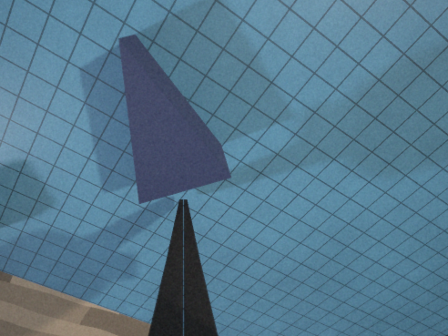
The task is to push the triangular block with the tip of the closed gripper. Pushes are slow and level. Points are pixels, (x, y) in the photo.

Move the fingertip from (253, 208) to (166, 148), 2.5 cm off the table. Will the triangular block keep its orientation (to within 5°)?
Yes.
